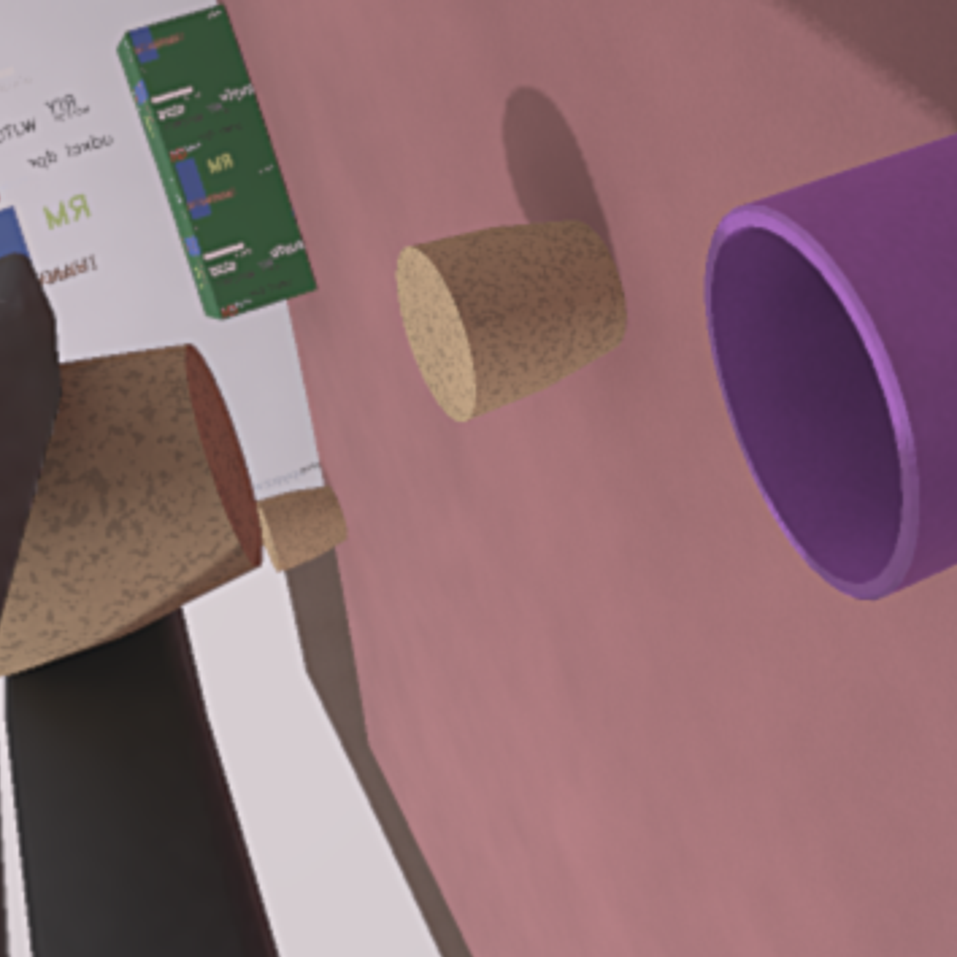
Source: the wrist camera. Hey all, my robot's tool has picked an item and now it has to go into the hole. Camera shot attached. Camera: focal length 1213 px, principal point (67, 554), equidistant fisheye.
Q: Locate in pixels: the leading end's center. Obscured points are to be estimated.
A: (226, 454)

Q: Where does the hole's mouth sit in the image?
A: (799, 406)

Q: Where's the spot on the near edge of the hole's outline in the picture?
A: (883, 390)

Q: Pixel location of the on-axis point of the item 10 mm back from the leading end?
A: (127, 486)

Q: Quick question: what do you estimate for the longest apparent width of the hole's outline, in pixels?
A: 376

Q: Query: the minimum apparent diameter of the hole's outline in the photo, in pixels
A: 150

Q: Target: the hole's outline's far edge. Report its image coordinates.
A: (734, 419)

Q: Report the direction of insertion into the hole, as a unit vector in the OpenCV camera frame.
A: [0.92, -0.34, -0.18]

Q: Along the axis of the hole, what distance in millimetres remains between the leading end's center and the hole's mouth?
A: 43 mm

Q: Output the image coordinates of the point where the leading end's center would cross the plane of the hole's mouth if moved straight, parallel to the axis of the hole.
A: (640, 304)

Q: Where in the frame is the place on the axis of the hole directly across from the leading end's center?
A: (270, 604)

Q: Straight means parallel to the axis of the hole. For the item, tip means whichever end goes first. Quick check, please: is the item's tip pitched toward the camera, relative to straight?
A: Yes

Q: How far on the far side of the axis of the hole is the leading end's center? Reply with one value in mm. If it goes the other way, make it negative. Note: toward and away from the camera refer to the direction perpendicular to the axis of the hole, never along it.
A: +27

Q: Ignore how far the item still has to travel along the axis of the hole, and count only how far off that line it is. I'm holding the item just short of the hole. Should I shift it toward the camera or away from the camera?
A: I should shift it toward the camera.

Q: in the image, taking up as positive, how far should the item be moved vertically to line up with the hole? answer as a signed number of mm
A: -13 mm

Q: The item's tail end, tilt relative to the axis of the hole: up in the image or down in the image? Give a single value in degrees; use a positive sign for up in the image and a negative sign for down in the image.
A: +3

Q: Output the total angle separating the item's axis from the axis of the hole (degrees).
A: 8
